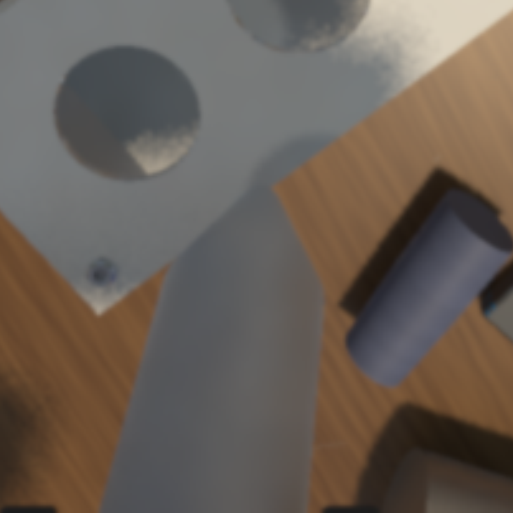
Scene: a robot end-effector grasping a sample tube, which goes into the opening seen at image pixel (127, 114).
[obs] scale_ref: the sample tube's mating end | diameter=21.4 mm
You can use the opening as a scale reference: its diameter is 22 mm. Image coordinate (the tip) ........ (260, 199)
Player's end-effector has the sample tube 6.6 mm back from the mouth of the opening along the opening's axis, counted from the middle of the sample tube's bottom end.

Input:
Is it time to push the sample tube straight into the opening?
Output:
Not yet. Tilt the sample tube's back end 12° toward the viewer, pivoting on its tip. Move the sample tube 23 mm to the left and 4 mm toward the viewer. Then slide it straight in.
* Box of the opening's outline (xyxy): [54, 45, 200, 181]
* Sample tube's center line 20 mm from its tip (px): (242, 303)
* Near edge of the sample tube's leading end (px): (265, 186)
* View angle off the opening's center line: 26°
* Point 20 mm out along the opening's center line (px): (95, 177)
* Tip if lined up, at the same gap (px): (117, 133)
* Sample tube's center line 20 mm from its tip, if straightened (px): (248, 277)
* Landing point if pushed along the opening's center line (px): (264, 178)
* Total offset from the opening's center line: 23 mm
